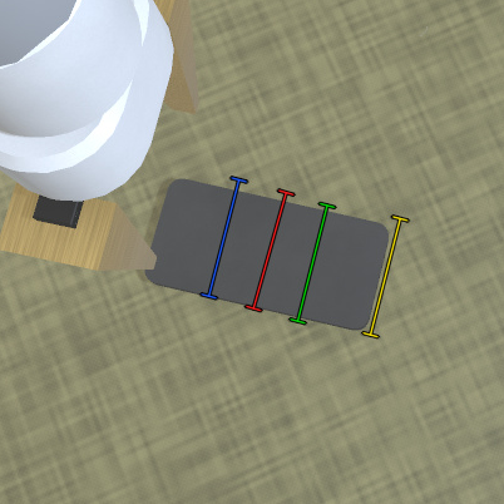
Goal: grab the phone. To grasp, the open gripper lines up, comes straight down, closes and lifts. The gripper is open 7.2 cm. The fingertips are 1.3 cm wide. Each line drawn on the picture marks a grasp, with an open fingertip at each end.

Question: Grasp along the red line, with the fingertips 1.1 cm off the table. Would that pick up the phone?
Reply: No
